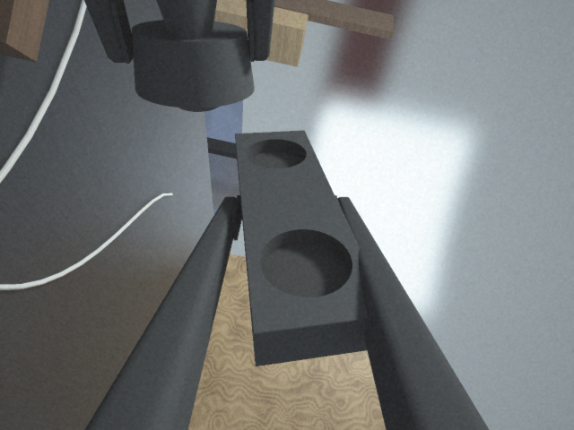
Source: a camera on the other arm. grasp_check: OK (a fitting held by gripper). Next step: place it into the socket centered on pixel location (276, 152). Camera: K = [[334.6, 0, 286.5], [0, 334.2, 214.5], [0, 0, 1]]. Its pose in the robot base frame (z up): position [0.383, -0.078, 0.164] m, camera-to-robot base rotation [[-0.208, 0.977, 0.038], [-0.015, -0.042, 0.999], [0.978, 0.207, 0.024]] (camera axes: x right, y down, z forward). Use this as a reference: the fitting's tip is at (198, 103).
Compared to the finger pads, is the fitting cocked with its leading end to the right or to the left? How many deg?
2° left

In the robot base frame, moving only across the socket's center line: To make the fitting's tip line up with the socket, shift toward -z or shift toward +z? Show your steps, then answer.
Move to the right ≈ 30.6 mm, along [-0.27, 0.11, 0.96]
Move further from the camera ≈ 3.0 mm, along [-0.55, 0.80, -0.25]
z: 30.6 × 0.96 + 3.0 × -0.25 = 28.6 mm
Final answer: +z

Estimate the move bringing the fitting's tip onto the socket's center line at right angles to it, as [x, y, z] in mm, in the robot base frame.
[-9.9, 5.7, 28.5]

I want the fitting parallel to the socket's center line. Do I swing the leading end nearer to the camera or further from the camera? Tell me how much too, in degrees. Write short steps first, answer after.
Leading end at (198, 103)
30 mm back along its center line: (189, 14)
If it were straight, that would be at (185, 14)
The difference has a component of 0.0 px nearer to the camera
At about 0.56 px/mm, that's 0.0 / 0.56 = 0.0 mm
Its tail end leans asin(0.0 / 30) = 0° that way
Final answer: 0°

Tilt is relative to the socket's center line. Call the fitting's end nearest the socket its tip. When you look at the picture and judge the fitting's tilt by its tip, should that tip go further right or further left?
The tip should go further right.

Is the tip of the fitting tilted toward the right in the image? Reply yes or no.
no

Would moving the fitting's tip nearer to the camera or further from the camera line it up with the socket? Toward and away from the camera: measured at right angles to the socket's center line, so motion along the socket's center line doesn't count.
Further

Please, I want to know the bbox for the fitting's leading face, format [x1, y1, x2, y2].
[176, 96, 219, 111]

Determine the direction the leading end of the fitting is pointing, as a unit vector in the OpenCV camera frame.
[-0.06, 0.78, 0.62]

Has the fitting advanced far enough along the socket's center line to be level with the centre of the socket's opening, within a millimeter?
No

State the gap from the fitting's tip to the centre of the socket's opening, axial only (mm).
24.5

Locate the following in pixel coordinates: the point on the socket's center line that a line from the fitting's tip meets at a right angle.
(276, 98)

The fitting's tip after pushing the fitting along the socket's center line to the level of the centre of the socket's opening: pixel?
(206, 159)
